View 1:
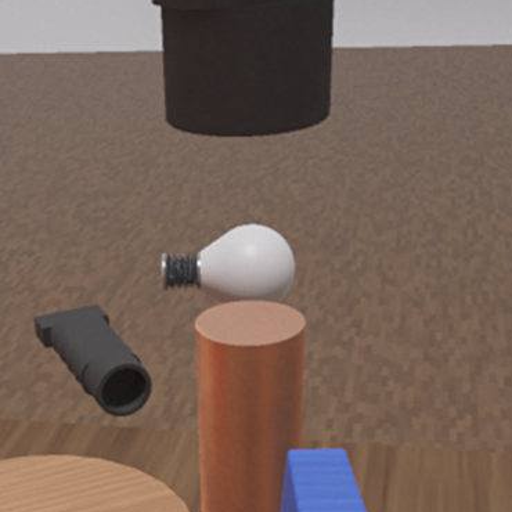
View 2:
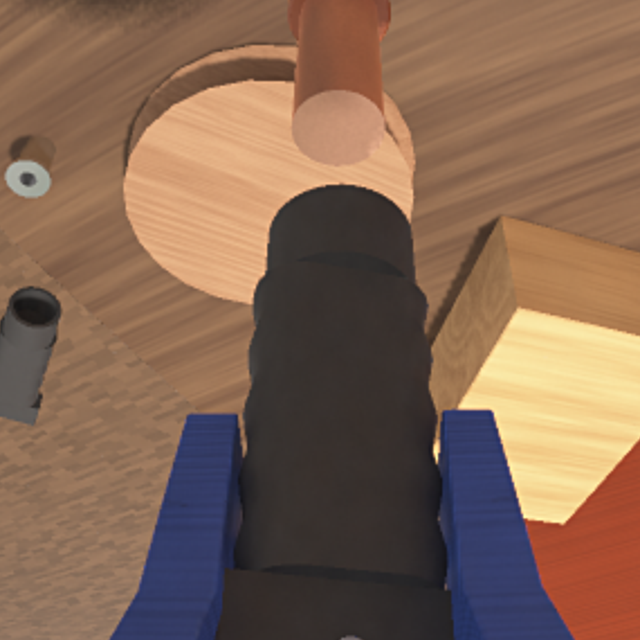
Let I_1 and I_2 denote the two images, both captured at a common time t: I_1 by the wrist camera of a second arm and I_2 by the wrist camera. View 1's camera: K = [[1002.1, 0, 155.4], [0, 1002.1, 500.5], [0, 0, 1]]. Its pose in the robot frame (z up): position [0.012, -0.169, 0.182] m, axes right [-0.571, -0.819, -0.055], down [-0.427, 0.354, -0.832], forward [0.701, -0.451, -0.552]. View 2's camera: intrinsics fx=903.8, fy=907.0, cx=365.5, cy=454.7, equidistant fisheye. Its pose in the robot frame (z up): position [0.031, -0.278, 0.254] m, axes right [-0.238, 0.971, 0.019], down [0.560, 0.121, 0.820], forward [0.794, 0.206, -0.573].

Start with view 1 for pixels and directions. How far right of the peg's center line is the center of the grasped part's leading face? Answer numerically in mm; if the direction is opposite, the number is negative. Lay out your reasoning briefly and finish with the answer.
Leading end at (247, 116), peg at (249, 322)
Gap along the axis ≈ 29.7 mm
Pushed straight on, it lands at (248, 323)
Its miss has a component of 1.6 px left
Scale that way ≈ 6.68 px/mm
Offset = 1.6 / 6.68 = 0.2 mm
Answer: -0.2
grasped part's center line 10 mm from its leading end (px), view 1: (246, 35)
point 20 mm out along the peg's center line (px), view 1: (249, 188)
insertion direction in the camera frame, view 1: [0.06, 0.83, 0.55]
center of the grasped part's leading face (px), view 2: (340, 239)
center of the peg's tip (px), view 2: (338, 129)
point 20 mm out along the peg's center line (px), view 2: (337, 199)
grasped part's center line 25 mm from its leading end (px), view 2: (340, 363)
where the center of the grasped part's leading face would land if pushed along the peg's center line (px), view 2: (340, 129)
